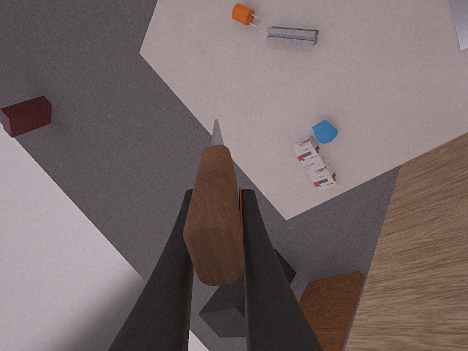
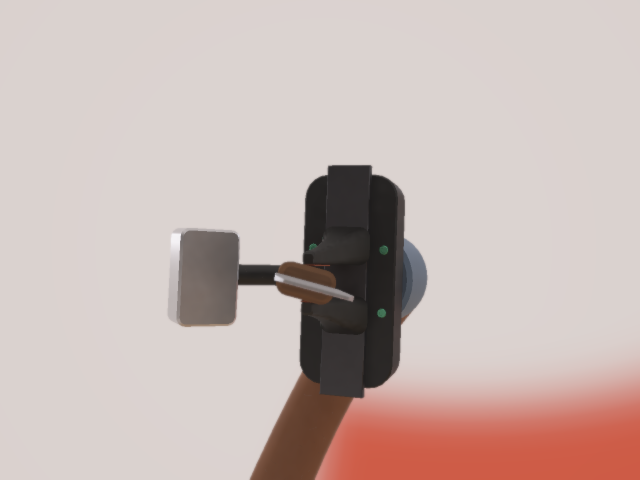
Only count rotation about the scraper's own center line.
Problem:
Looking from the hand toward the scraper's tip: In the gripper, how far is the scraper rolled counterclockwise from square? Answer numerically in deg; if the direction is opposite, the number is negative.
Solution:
13

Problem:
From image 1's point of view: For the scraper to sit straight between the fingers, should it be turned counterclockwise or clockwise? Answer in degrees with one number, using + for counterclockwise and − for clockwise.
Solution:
-13
